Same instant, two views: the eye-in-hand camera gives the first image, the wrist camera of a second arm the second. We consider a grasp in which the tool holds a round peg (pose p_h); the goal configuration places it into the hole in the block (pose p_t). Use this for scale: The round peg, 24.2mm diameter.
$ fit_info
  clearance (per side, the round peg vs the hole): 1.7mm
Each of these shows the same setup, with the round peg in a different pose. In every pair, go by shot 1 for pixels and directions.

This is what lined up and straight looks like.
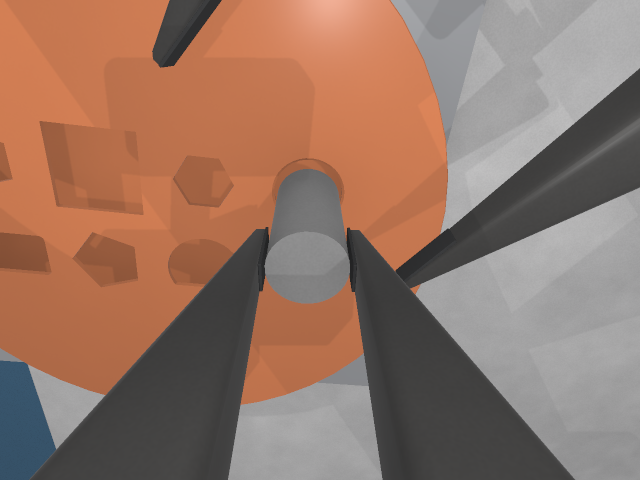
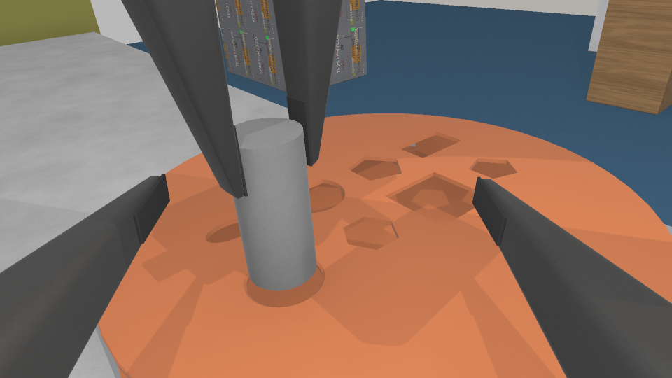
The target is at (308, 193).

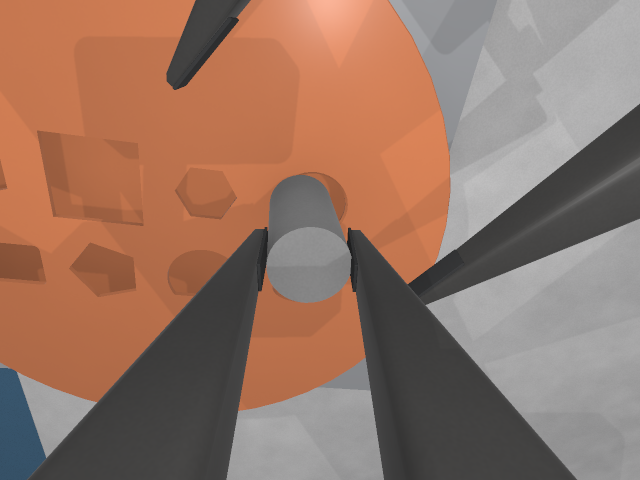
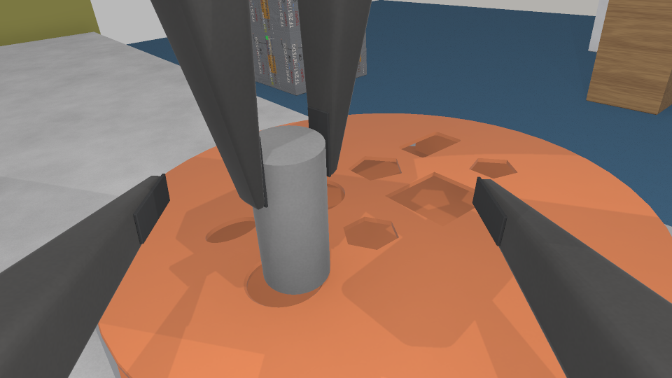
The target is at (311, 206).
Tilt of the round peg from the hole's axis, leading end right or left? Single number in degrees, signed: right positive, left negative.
-3
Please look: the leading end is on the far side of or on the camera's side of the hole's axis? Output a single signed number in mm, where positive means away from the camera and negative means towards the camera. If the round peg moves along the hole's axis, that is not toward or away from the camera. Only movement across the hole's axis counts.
-2.1
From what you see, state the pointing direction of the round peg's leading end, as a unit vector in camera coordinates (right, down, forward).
[-0.09, -0.42, 0.90]

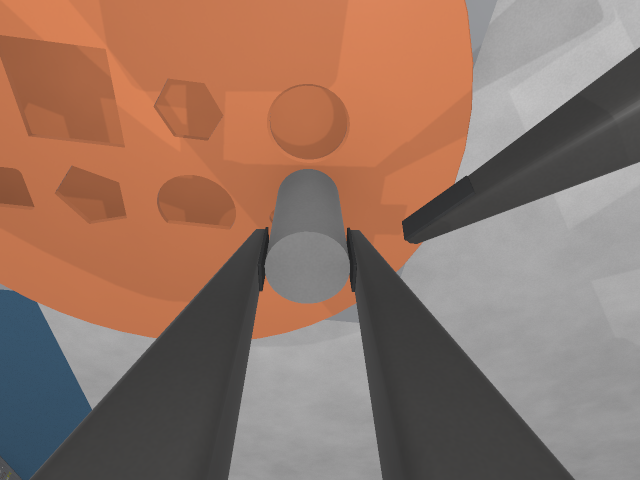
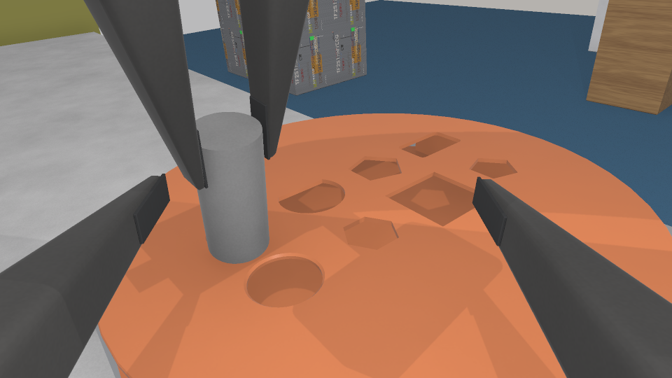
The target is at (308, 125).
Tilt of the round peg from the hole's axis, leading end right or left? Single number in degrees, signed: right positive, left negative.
-1
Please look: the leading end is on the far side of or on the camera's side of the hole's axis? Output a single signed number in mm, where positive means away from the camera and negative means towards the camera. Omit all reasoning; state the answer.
+28.9
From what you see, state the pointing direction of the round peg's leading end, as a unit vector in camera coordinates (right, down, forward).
[-0.02, -0.48, 0.88]

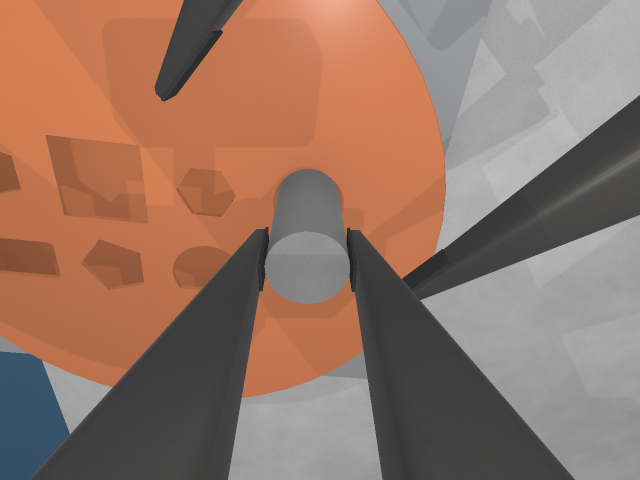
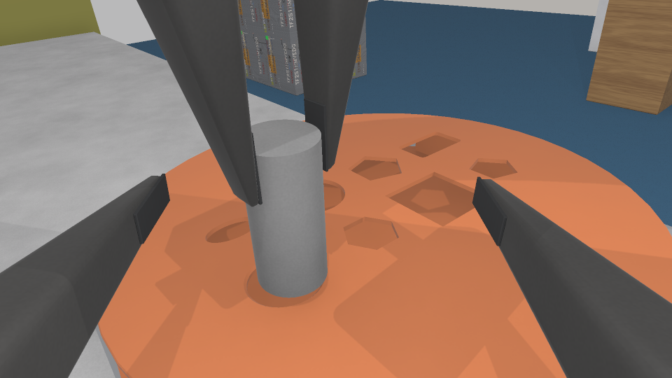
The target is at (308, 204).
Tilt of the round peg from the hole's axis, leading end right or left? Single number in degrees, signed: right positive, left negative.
-1
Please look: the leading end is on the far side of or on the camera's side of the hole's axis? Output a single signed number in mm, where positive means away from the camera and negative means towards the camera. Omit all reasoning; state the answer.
-5.7
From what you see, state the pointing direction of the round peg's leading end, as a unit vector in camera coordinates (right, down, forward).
[-0.02, -0.48, 0.88]

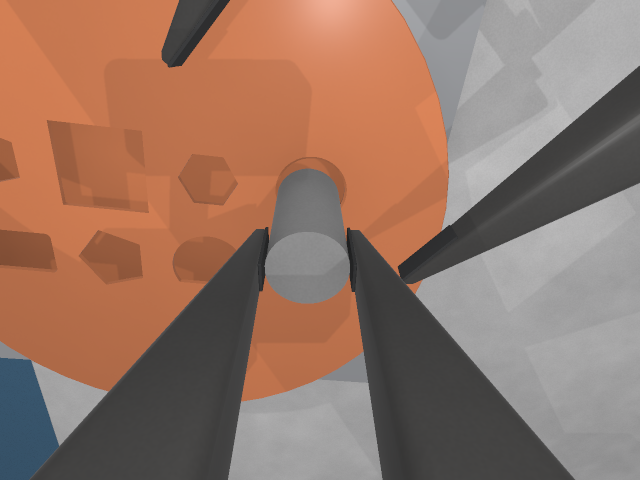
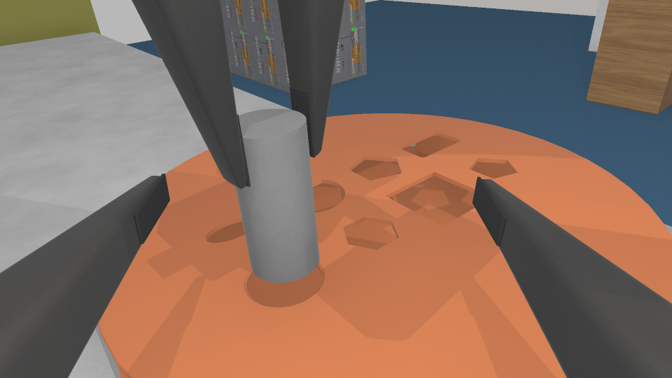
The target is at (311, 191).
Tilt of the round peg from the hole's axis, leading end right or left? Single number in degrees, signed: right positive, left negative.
0
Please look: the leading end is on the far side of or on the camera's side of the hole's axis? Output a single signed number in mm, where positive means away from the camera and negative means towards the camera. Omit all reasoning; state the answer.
-0.3
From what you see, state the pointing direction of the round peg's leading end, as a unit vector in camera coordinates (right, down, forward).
[-0.02, -0.48, 0.88]
